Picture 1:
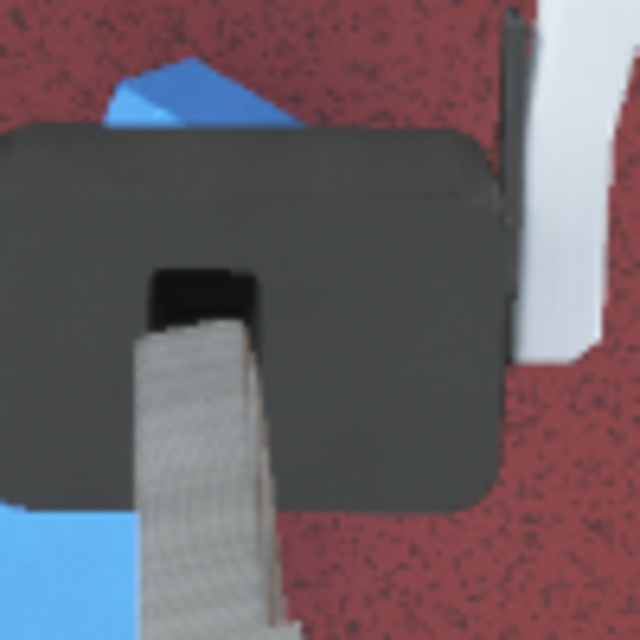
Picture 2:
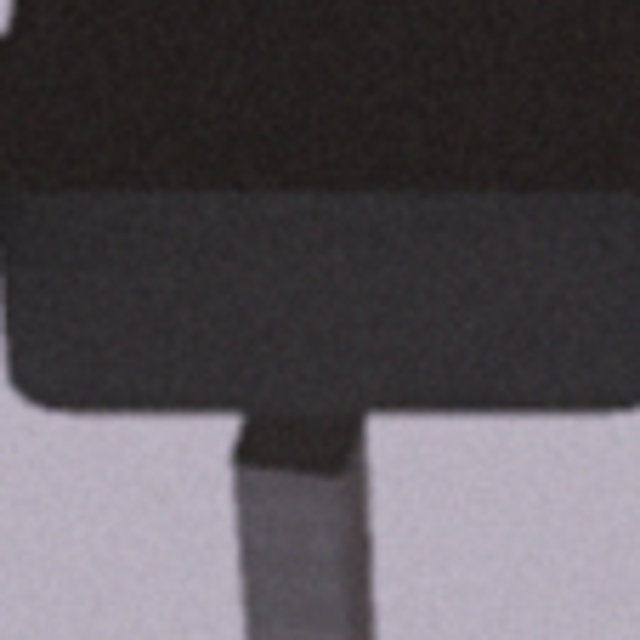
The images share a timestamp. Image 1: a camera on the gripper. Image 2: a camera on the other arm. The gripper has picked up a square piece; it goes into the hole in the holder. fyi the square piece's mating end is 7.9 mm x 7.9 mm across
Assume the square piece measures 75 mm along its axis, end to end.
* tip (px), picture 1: [200, 377]
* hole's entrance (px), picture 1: [202, 323]
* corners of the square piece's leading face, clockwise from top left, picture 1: [135, 337], [243, 316], [265, 416], [158, 437]
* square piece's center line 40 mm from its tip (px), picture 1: [214, 623]
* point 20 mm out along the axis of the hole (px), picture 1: [198, 423]
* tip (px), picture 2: [299, 428]
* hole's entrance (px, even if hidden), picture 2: [297, 300]
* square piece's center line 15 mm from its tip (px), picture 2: [308, 584]
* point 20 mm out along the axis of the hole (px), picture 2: [300, 521]
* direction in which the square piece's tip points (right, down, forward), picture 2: [-0.04, -0.84, -0.54]
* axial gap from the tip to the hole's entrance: 11 mm
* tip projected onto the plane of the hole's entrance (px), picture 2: [297, 300]
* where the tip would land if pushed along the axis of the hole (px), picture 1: [202, 323]
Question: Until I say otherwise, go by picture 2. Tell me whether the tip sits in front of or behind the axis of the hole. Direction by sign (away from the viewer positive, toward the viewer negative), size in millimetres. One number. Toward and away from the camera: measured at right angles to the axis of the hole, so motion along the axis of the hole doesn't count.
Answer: 0
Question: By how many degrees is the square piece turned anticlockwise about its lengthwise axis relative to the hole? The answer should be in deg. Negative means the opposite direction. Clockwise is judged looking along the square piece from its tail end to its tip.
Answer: 12
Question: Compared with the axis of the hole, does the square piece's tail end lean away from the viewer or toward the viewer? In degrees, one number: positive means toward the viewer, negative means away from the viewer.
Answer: 0
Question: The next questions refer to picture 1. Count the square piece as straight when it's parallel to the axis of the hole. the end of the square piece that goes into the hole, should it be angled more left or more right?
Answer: right
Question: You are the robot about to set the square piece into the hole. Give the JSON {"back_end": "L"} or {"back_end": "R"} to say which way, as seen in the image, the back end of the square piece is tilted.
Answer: {"back_end": "R"}
